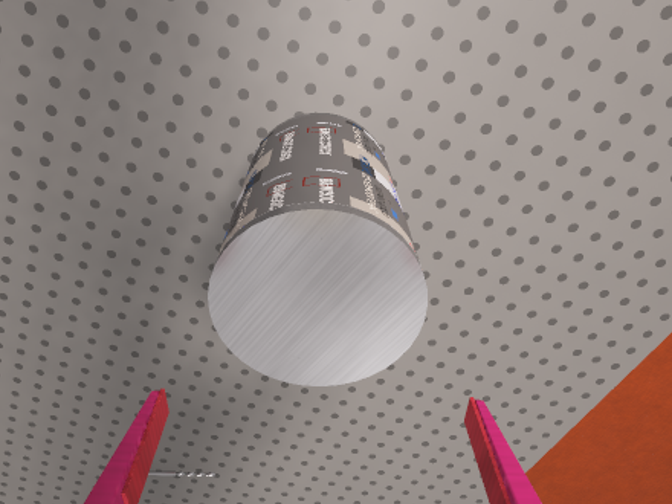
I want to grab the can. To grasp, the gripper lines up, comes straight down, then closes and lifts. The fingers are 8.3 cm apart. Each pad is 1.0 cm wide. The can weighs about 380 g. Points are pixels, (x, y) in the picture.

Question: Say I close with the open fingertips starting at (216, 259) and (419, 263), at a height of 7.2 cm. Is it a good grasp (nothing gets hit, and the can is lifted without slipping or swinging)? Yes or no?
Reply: Yes
